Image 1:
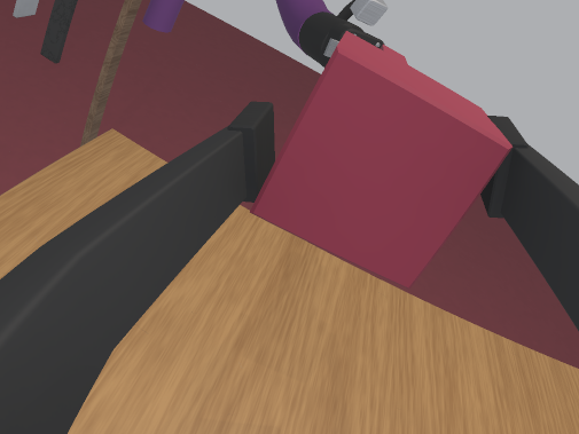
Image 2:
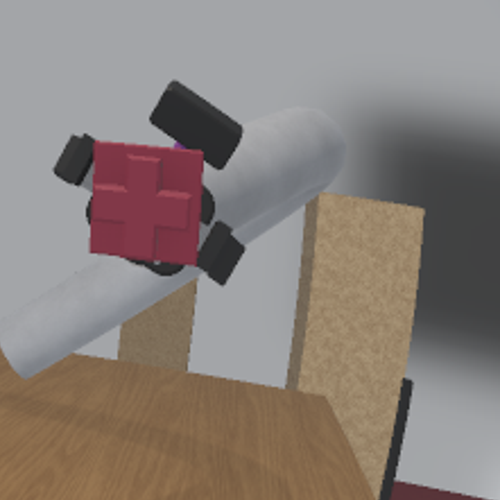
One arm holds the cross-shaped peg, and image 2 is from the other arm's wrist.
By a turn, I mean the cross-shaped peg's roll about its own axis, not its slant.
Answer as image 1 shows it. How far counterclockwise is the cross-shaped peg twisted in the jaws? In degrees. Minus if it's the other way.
-26

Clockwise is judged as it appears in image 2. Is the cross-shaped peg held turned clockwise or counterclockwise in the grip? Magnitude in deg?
Counterclockwise, 26°

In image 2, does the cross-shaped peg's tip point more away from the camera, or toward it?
Toward
